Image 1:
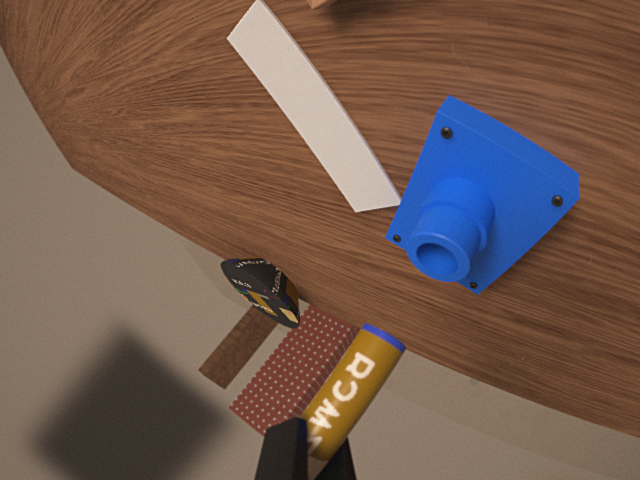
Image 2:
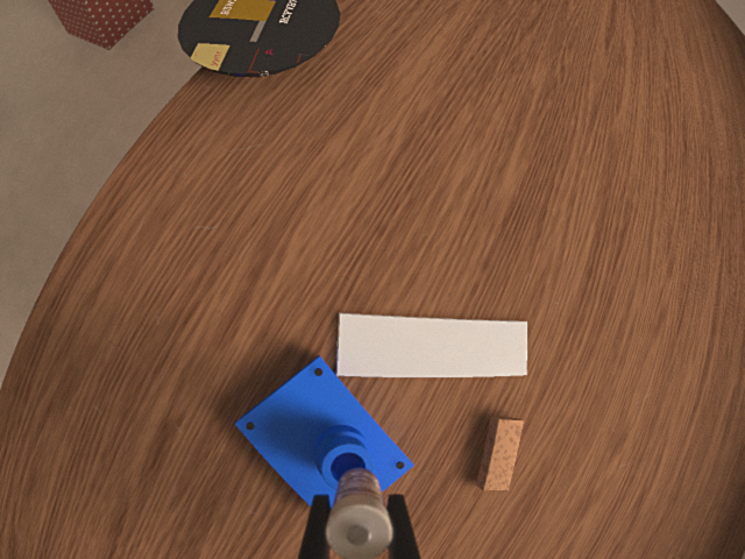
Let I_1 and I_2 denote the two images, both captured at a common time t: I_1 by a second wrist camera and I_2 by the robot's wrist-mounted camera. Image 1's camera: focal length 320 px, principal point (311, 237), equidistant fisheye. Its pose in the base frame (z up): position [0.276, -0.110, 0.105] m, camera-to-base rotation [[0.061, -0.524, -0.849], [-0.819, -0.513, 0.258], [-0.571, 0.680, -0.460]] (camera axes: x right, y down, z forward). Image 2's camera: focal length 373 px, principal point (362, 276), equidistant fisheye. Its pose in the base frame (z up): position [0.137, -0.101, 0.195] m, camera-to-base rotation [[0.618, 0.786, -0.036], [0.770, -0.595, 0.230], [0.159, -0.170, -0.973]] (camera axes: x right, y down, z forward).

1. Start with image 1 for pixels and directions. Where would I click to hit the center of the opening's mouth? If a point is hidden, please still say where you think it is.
(436, 259)
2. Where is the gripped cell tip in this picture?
(385, 335)
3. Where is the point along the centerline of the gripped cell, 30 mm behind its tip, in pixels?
(327, 421)
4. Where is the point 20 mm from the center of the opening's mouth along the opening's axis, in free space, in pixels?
(411, 308)
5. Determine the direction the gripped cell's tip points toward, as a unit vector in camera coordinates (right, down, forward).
[0.56, -0.78, 0.26]
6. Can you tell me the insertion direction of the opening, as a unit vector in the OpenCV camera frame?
[0.57, -0.68, 0.46]
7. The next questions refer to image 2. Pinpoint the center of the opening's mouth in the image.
(348, 468)
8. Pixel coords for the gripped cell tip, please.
(358, 486)
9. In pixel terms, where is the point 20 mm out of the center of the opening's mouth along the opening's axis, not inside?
(354, 485)
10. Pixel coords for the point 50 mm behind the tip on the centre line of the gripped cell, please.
(358, 534)
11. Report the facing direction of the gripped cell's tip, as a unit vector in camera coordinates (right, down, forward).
[-0.01, 0.34, 0.94]
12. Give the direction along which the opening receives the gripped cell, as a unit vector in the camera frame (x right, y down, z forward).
[-0.16, 0.17, 0.97]
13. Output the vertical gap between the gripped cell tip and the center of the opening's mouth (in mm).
30.2 mm
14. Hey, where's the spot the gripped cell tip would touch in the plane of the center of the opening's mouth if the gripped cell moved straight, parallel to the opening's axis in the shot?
(347, 460)
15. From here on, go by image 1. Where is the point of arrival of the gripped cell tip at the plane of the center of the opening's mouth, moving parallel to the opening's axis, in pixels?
(428, 260)
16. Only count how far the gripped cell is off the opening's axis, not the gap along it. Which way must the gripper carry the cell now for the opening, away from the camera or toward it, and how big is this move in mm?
Toward the camera, 2.6 mm.
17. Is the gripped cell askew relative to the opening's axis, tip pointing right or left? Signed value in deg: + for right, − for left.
1
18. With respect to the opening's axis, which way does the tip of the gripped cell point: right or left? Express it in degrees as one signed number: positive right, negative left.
1
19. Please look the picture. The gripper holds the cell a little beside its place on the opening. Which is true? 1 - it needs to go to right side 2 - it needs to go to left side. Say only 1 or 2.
1
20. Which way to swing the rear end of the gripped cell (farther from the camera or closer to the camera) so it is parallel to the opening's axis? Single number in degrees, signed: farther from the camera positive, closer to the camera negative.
-13
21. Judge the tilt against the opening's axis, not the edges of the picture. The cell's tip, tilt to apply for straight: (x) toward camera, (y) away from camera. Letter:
y
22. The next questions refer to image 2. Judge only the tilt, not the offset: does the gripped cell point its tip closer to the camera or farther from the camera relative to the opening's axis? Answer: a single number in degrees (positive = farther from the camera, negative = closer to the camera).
12
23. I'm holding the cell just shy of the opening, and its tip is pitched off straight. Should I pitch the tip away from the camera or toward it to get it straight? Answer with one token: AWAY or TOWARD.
TOWARD
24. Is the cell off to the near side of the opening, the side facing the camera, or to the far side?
near
